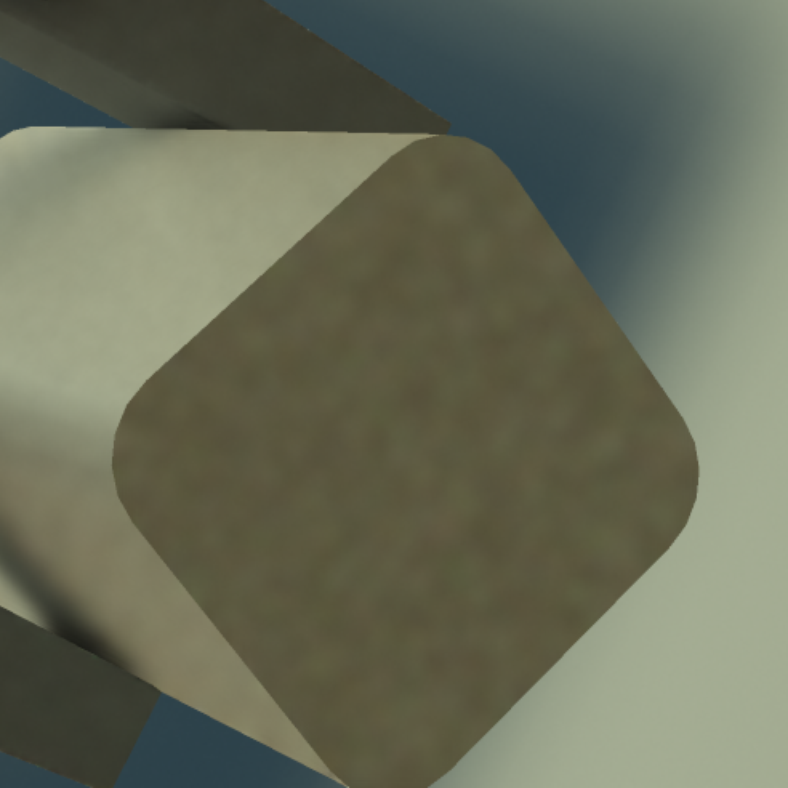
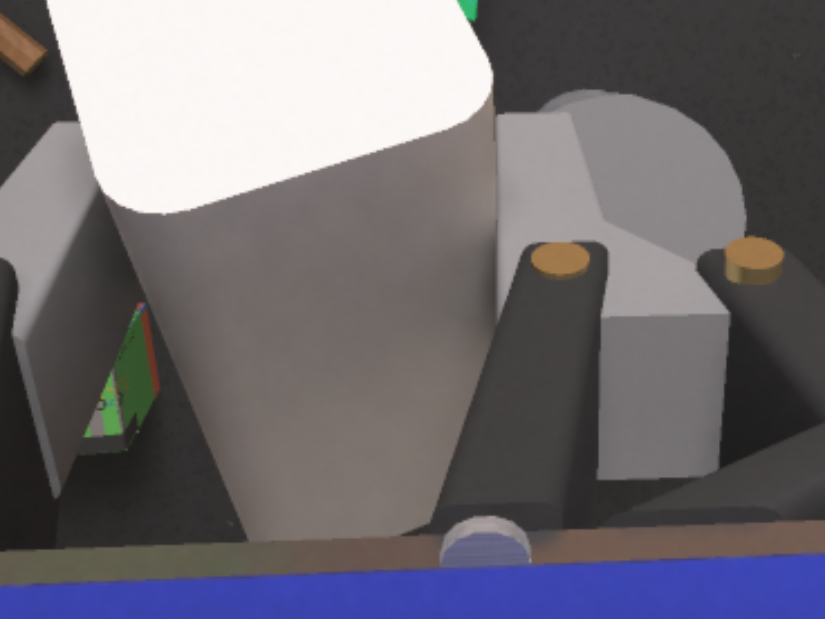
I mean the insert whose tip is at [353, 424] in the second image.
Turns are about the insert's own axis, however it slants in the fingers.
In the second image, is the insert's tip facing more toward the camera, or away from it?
Away

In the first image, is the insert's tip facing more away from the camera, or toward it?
Toward

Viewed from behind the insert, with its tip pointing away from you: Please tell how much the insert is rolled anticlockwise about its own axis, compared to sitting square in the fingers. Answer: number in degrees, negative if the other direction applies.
21

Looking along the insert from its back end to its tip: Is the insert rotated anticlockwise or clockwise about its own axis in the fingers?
Anticlockwise

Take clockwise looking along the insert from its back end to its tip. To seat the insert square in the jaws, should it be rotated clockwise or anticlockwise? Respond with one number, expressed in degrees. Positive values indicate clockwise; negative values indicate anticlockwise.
21
